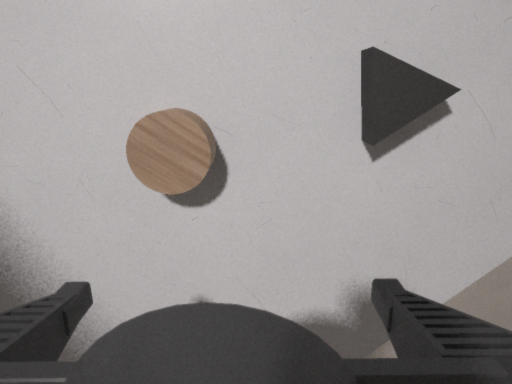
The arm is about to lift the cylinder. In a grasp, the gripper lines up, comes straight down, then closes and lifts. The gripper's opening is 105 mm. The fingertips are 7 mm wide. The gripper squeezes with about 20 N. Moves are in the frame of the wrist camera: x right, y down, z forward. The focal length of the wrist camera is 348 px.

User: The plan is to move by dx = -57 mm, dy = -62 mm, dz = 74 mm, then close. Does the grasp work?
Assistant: Yes

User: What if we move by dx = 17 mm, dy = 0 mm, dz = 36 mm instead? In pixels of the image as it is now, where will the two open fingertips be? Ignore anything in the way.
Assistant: [161, 271] and [381, 269]

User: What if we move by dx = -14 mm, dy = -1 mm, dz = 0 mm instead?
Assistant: [55, 290] and [334, 287]
